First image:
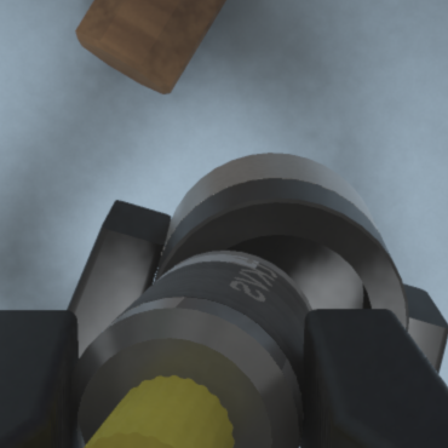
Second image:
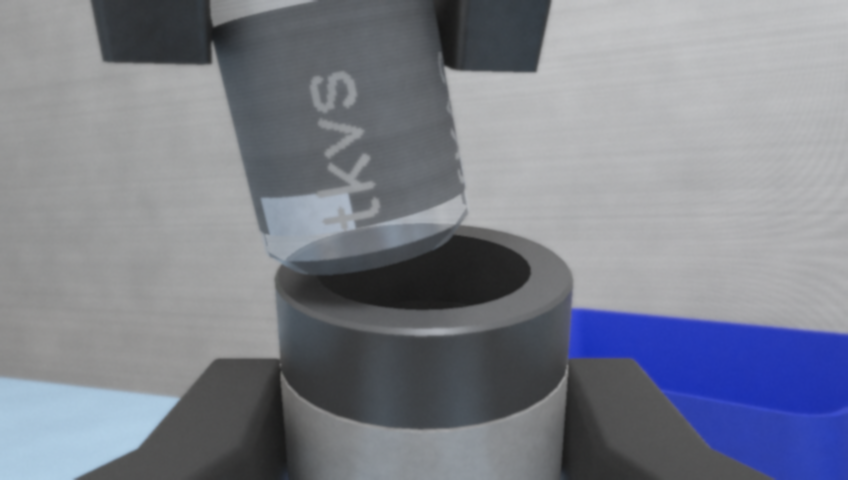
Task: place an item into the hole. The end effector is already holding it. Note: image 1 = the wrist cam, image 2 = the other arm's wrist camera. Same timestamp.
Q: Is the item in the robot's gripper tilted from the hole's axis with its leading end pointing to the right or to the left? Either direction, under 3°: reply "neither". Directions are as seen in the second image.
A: right

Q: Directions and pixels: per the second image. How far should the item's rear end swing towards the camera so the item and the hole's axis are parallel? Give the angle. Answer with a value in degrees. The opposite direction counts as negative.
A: 5

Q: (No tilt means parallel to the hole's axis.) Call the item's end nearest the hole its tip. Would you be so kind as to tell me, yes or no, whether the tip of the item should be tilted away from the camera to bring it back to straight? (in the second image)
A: Yes

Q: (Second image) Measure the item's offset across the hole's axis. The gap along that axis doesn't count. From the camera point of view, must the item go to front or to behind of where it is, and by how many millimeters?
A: To behind, 2 mm

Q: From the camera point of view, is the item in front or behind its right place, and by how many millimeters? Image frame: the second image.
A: In front, 2 mm
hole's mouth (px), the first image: (278, 325)
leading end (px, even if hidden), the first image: (230, 336)
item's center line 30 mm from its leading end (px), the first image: (169, 440)
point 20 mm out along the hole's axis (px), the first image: (286, 410)
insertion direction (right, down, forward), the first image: [0.02, -0.23, 0.97]
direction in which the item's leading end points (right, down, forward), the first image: [0.17, -0.09, 0.98]
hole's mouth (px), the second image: (423, 266)
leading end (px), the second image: (371, 246)
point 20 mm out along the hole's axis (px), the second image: (423, 70)
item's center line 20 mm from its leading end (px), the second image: (328, 44)
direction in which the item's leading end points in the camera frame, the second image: [0.19, 0.95, 0.24]
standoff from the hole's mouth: 3 mm
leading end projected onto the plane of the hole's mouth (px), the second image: (372, 272)
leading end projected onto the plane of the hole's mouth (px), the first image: (230, 326)

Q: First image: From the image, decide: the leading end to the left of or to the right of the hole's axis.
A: left

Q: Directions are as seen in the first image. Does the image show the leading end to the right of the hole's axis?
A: no
